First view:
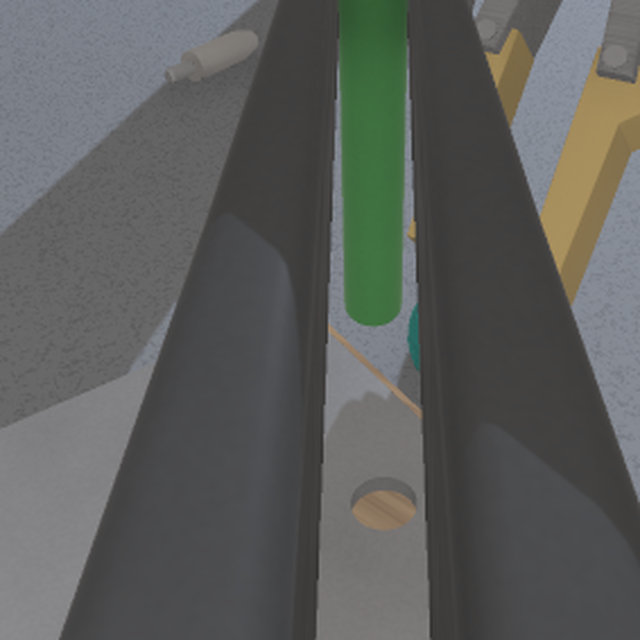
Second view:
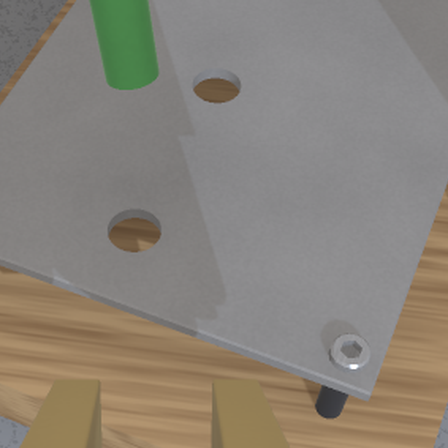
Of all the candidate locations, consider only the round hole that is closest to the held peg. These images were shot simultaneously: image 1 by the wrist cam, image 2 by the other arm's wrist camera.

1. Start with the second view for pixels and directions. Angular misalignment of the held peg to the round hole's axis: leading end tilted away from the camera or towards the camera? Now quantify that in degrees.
11.8° towards
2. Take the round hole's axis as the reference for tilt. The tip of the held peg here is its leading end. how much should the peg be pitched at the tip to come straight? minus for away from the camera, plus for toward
-11.8°
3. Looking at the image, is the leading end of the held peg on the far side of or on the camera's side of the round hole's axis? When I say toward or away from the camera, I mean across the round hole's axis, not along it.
Far side
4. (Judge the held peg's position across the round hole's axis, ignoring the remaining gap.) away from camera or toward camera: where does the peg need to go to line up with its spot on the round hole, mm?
toward camera, 1 mm
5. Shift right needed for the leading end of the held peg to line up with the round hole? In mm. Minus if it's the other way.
-1
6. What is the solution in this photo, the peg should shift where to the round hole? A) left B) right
A
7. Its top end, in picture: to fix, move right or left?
right
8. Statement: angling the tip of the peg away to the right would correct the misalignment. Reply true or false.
false
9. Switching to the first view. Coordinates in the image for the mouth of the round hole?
(384, 502)
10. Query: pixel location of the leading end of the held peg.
(373, 302)
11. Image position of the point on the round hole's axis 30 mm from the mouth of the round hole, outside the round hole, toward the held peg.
(381, 329)
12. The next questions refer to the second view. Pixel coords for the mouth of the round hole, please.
(134, 230)
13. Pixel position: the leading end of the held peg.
(132, 74)
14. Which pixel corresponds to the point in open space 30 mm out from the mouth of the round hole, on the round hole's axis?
(128, 103)
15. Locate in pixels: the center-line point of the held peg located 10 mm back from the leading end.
(120, 7)
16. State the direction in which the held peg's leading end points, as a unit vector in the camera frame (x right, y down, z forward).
[0.13, 0.63, 0.76]
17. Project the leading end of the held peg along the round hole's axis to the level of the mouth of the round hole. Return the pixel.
(138, 226)
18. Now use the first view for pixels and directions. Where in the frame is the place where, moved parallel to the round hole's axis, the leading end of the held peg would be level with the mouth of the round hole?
(376, 504)
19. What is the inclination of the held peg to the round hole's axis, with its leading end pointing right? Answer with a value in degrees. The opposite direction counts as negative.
-0.7
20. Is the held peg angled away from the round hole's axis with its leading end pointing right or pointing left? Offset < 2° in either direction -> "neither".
neither
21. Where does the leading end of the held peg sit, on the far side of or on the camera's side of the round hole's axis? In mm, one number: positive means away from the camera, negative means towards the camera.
0
